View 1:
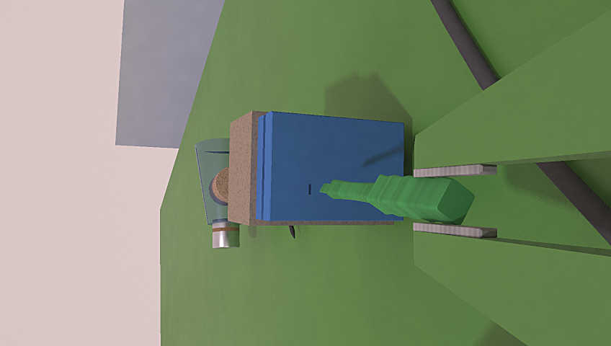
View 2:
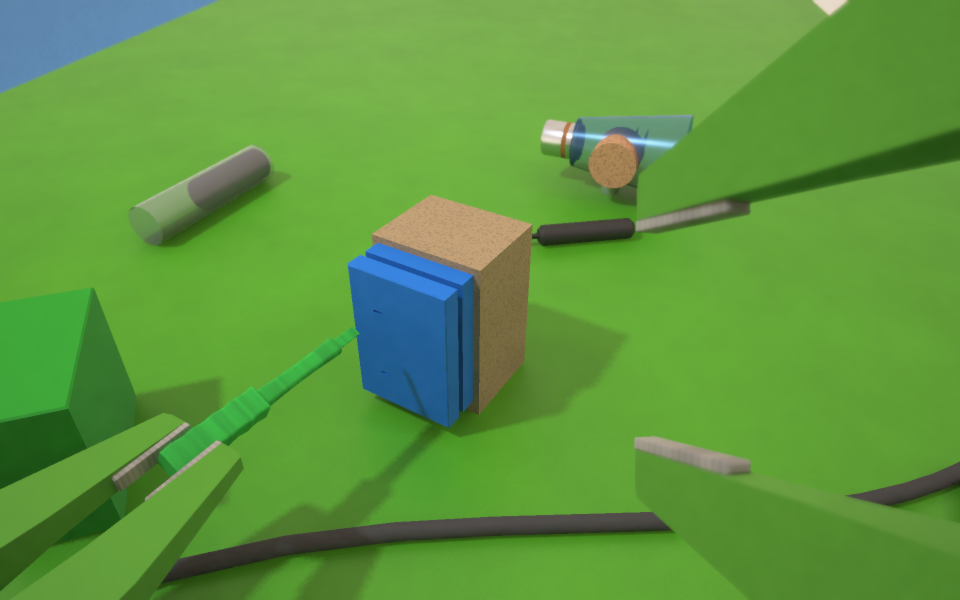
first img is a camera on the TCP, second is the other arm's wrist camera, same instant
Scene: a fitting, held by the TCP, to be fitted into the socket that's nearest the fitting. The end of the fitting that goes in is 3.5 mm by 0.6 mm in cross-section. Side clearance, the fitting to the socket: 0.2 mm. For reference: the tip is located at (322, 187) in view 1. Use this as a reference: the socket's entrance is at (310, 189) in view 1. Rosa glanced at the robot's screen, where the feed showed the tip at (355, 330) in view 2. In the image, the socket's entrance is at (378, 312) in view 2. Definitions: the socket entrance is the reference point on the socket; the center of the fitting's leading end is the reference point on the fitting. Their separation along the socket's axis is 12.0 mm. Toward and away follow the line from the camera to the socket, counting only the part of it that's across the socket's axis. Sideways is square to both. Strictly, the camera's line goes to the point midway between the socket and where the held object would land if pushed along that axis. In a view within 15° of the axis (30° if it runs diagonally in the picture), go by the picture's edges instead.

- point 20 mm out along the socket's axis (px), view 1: (333, 188)
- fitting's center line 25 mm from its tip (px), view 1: (357, 191)
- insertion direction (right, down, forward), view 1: [-0.38, 0.04, 0.93]
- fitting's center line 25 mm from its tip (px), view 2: (298, 372)
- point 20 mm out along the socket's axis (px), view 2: (338, 344)
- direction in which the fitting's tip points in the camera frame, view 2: [0.56, -0.47, 0.68]
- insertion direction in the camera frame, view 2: [0.51, -0.49, 0.71]
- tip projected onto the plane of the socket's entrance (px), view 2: (378, 311)
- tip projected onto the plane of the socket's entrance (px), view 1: (309, 188)

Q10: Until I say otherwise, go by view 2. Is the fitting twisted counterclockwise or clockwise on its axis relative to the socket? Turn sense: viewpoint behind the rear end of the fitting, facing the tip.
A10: clockwise

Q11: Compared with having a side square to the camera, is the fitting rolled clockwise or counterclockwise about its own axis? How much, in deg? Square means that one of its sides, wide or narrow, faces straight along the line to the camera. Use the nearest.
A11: Can't tell exactly from this view: probably between 17° clockwise and 20° counterclockwise. I'd look again from closer, or from another side.

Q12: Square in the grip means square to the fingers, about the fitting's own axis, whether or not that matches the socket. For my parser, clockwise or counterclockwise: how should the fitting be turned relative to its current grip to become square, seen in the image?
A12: counterclockwise

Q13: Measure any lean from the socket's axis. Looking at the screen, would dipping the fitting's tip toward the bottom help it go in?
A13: No

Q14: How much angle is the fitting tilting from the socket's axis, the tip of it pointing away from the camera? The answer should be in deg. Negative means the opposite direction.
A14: -2

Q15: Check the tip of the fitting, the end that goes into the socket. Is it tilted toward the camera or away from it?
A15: Toward the camera

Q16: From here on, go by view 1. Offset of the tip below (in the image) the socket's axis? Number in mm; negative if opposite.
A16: -0.5
